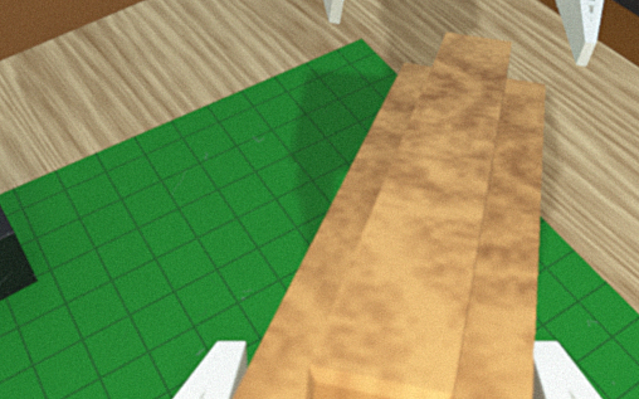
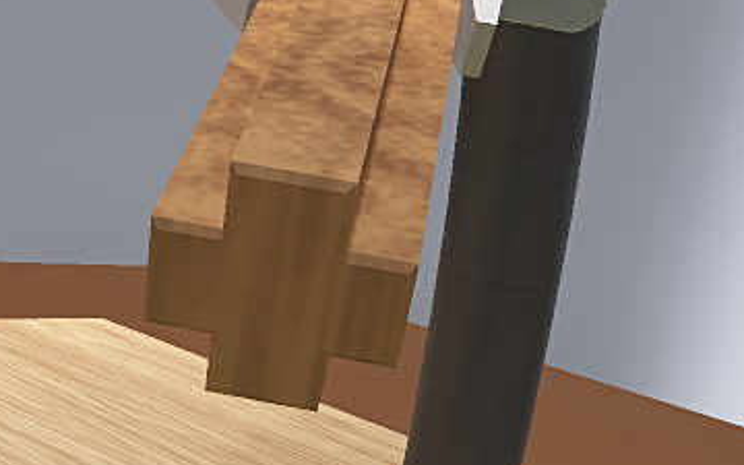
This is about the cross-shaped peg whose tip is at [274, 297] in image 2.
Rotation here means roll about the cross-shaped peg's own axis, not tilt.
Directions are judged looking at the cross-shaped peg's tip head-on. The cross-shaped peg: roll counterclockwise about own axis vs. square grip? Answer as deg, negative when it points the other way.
5
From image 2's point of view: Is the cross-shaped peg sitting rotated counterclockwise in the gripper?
Yes
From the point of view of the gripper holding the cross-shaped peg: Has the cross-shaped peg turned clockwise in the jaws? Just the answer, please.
Yes
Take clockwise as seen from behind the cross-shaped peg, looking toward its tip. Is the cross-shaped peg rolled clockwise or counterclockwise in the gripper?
Clockwise
